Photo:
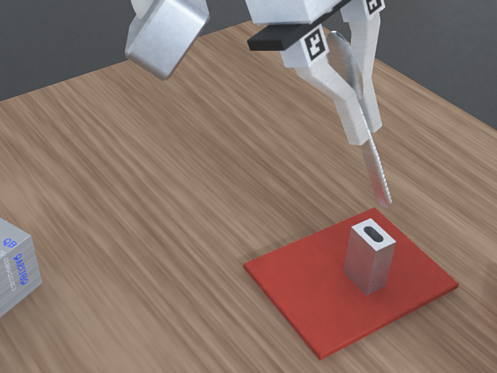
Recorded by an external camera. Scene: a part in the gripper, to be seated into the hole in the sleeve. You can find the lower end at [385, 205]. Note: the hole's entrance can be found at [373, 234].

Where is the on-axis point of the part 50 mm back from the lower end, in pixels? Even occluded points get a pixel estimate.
[364, 134]
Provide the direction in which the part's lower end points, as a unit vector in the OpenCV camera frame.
[0.33, 0.81, 0.48]
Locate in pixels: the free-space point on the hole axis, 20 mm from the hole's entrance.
[378, 210]
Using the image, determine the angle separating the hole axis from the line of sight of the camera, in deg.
47°
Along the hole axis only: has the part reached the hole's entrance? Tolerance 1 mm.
no
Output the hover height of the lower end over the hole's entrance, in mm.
28 mm
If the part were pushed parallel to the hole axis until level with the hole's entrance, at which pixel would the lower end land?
[378, 238]
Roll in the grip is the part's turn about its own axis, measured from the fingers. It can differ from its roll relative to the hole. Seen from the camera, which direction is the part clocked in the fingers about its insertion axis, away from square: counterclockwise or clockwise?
clockwise
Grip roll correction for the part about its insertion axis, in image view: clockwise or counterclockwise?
counterclockwise
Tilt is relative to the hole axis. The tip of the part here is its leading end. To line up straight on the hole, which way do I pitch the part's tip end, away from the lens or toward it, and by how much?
Away from the lens, 4°
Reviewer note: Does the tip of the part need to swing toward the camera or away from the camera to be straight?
The tip needs to swing 4° away from the camera.
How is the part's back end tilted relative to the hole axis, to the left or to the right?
left
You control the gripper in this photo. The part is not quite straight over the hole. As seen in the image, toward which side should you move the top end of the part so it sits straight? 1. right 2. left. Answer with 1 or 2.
1
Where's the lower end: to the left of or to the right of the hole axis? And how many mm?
right, 3 mm
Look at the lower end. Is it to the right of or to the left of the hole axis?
right
